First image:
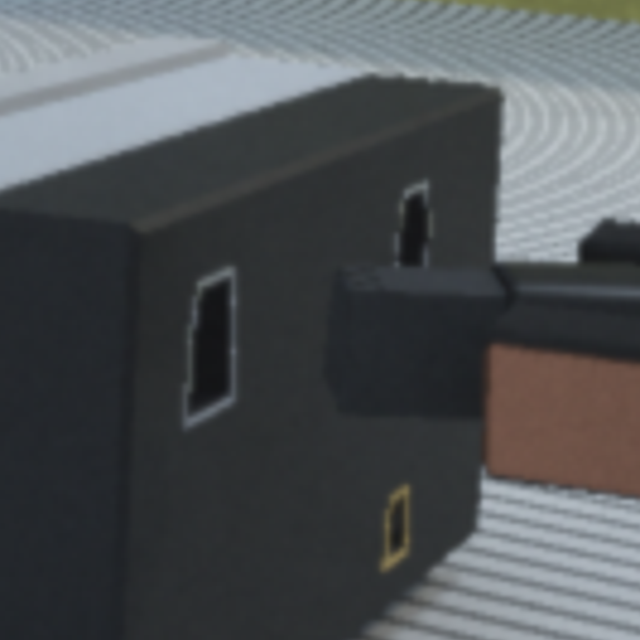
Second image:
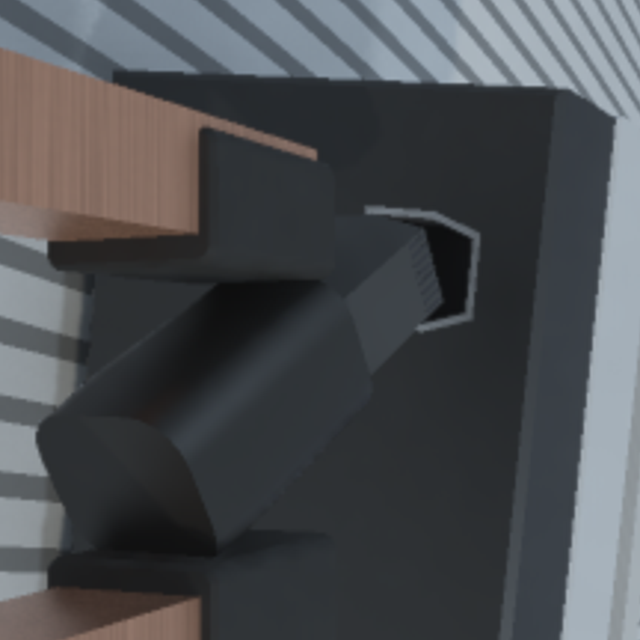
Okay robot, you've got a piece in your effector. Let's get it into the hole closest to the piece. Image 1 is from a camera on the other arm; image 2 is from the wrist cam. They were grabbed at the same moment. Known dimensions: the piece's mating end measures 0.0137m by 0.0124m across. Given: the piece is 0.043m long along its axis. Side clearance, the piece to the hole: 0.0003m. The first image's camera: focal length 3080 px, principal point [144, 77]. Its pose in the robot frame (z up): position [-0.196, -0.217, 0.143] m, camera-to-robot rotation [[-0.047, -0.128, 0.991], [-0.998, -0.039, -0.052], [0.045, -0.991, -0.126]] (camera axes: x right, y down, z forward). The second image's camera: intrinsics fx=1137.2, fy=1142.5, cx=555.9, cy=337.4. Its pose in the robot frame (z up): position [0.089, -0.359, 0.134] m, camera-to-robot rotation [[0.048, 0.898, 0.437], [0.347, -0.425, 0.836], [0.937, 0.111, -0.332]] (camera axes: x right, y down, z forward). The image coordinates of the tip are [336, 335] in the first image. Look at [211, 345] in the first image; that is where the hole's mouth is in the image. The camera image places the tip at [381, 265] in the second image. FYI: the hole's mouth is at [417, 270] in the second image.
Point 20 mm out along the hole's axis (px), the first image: [381, 367]
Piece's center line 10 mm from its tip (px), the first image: [425, 339]
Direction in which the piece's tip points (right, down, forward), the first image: [-0.99, -0.05, -0.12]
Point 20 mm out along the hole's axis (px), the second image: [333, 260]
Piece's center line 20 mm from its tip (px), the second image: [281, 354]
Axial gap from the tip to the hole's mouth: 14.7 mm
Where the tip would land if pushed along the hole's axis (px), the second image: [438, 272]
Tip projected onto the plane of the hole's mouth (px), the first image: [212, 319]

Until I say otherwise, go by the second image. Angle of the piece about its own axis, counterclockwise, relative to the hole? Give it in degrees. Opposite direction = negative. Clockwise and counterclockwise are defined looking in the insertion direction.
7

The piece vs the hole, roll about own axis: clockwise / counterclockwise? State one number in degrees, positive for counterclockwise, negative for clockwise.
7

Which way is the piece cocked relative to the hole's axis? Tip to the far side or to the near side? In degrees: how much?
Near side, 1°

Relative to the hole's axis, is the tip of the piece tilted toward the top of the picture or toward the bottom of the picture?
Up

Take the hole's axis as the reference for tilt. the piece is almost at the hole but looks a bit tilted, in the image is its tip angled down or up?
its tip is angled up.

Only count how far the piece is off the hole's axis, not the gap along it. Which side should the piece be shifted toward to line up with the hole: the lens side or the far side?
the far side

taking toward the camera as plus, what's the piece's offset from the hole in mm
+2.9 mm
